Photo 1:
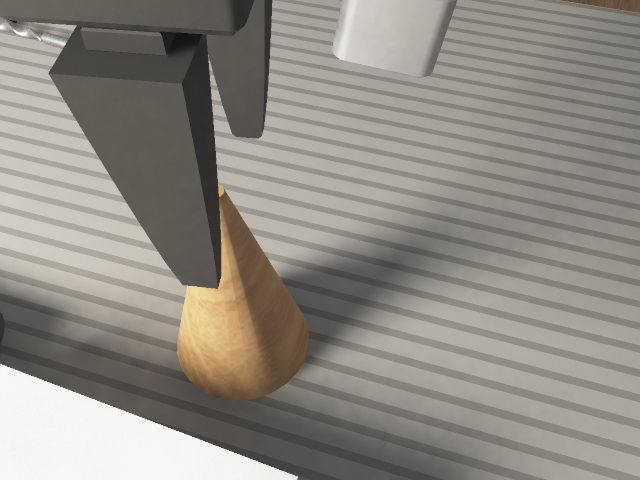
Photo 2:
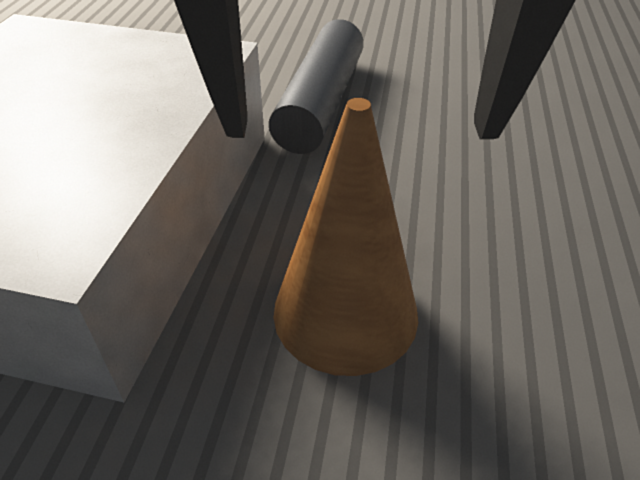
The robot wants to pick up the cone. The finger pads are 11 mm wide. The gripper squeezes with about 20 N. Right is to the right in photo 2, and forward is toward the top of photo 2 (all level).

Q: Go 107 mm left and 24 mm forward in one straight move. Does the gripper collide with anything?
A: Yes.
